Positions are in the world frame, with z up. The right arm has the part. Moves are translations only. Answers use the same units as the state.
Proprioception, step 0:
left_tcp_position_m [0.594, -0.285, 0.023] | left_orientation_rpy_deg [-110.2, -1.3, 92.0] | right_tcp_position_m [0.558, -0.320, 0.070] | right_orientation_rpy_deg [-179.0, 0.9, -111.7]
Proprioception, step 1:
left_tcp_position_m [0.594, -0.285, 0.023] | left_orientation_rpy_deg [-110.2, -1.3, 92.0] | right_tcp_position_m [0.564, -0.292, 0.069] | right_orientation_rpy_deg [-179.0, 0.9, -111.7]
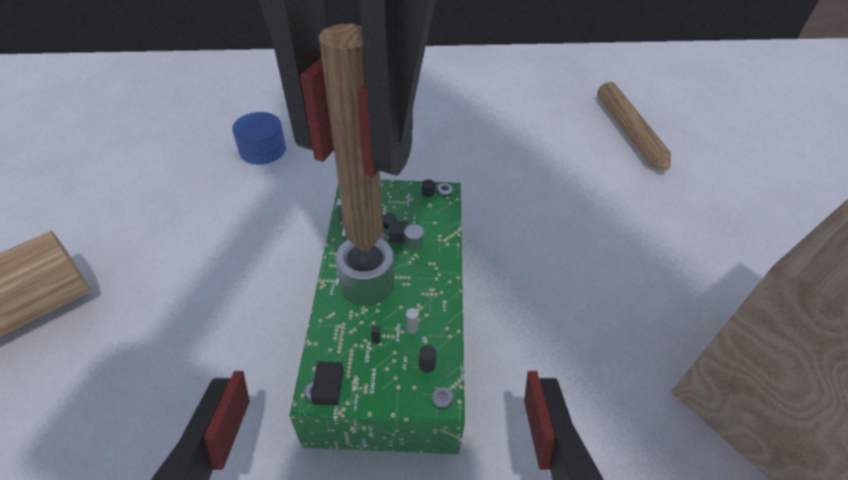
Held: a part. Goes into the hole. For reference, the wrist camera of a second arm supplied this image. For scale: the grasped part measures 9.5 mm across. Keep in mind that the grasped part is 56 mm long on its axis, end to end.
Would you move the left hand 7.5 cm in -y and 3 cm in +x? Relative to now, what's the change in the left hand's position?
[0.030, -0.075, 0.000]
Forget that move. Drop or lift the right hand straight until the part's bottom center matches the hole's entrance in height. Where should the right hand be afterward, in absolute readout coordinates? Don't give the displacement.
[0.564, -0.292, 0.064]
